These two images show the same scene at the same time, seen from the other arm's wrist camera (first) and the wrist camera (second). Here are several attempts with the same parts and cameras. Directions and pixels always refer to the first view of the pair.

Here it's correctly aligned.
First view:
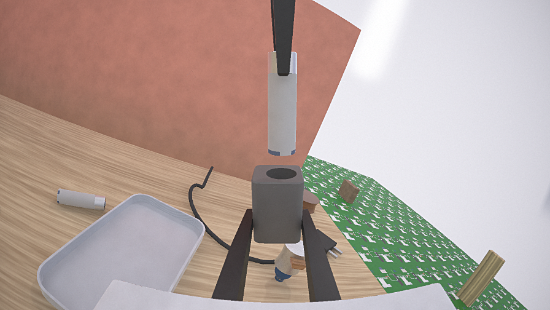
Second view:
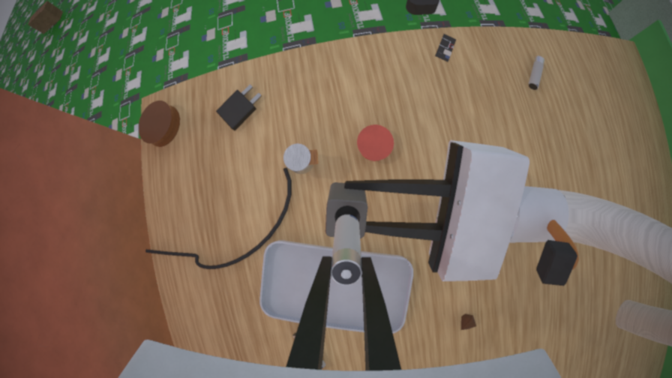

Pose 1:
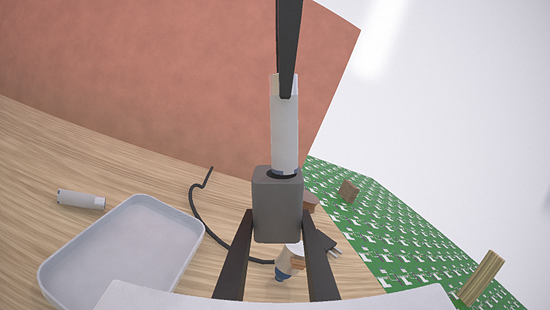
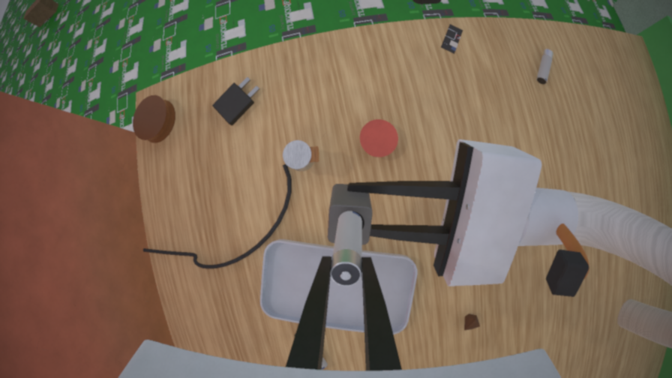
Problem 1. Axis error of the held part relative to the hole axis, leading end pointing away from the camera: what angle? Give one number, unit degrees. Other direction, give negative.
-2

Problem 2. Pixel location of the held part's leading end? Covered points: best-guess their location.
(284, 170)

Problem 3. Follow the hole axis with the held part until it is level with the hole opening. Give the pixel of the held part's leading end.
(284, 172)

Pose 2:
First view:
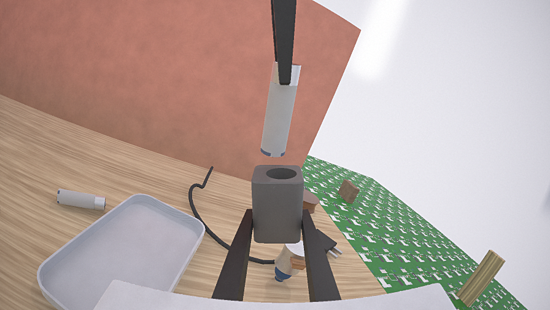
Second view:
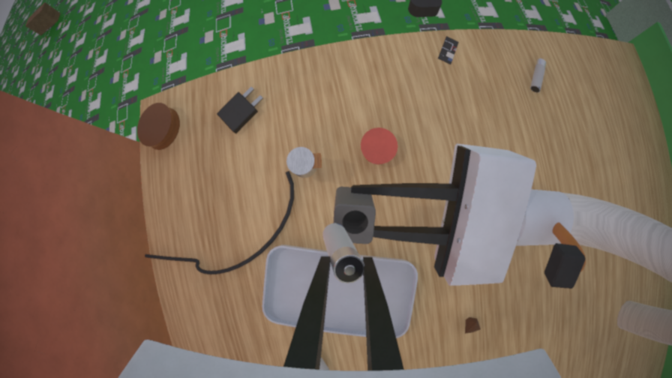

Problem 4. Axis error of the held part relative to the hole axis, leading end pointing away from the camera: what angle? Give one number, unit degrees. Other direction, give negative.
+9

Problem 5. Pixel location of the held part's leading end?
(272, 151)

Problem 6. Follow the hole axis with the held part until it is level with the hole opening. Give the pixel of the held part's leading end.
(272, 165)

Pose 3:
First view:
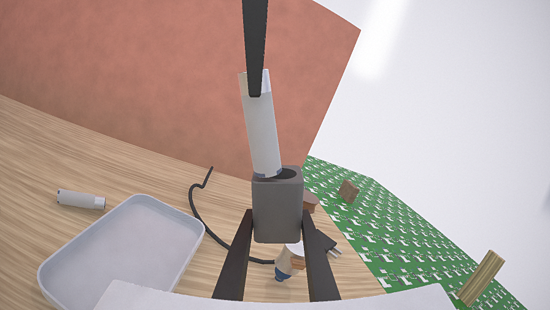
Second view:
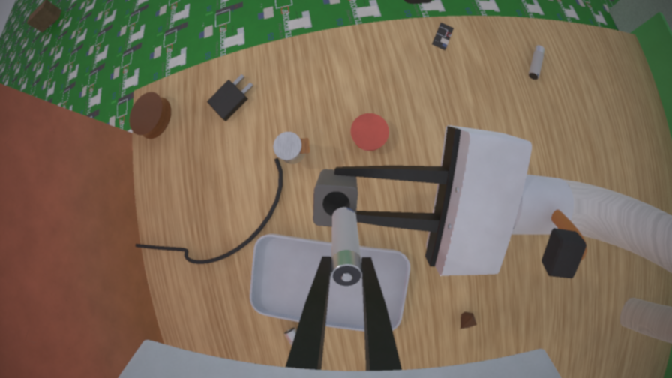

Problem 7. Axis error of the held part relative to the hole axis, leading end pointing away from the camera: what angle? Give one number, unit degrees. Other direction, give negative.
+3

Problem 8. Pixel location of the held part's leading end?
(268, 171)

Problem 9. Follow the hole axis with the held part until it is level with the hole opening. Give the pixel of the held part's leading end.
(268, 176)
